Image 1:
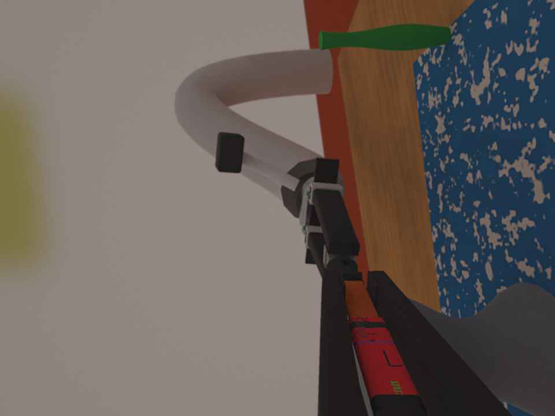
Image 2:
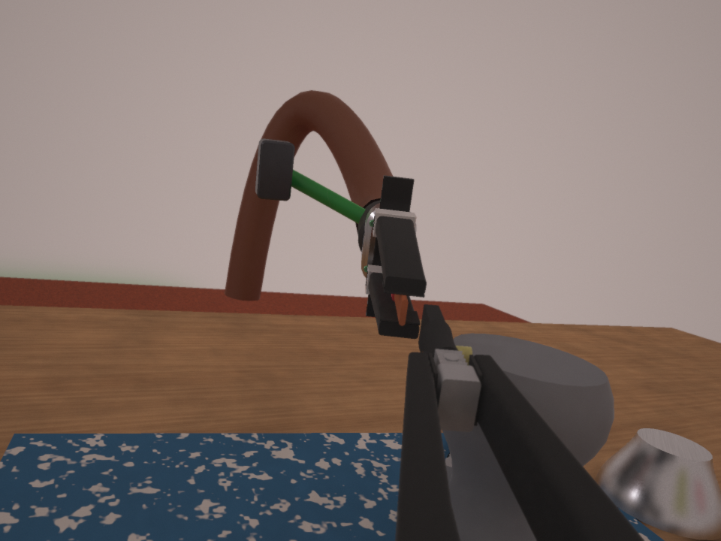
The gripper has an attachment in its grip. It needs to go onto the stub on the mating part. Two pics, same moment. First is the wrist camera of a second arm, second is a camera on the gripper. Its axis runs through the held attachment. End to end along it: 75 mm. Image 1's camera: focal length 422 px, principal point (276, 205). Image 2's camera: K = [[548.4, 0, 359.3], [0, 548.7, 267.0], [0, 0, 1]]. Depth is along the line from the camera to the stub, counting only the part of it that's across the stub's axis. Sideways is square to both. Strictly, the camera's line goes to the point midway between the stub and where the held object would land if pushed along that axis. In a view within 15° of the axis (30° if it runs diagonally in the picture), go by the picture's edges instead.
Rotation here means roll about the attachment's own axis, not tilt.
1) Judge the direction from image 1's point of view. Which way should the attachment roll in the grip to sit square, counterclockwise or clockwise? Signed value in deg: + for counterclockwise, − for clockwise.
-3
